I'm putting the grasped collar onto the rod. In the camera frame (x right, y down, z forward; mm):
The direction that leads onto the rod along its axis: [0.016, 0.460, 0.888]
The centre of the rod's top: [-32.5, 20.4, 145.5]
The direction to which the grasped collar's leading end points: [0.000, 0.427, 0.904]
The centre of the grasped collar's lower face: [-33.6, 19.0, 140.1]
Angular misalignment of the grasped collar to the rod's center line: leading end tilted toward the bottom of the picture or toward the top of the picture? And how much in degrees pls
up, 2.1°
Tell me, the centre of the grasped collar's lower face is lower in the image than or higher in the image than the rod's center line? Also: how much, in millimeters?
lower, 1.2 mm
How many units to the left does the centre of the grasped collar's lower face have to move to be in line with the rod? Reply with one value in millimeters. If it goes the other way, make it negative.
-1.1
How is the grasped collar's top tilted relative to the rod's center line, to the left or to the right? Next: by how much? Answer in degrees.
right, 0.9°
